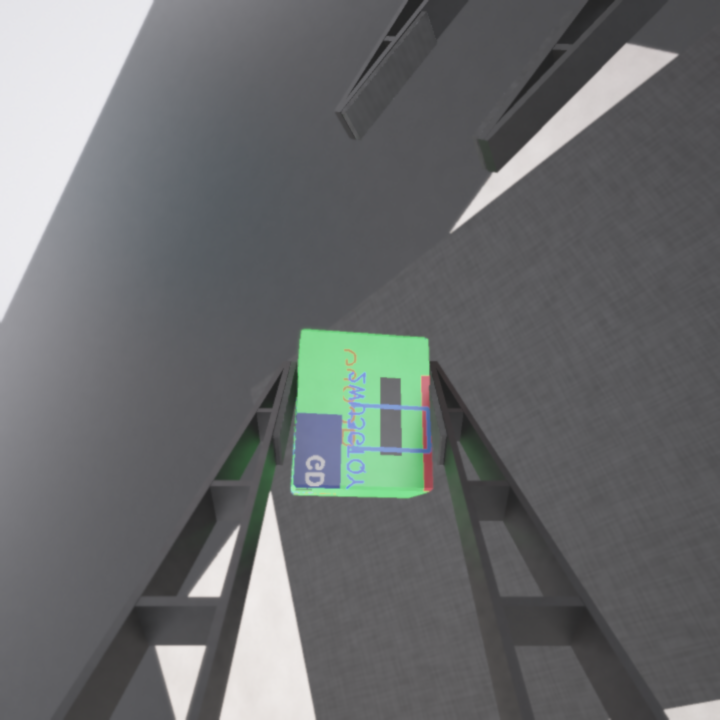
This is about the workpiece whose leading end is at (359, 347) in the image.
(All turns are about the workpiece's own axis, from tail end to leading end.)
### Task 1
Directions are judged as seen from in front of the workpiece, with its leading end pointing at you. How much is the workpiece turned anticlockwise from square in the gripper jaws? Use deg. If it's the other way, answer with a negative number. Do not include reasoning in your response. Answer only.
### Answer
9
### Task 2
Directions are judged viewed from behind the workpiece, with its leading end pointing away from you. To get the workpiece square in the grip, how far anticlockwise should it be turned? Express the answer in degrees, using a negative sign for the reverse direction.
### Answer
9
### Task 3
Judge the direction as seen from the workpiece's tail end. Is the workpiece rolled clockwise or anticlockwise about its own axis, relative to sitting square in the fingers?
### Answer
Clockwise
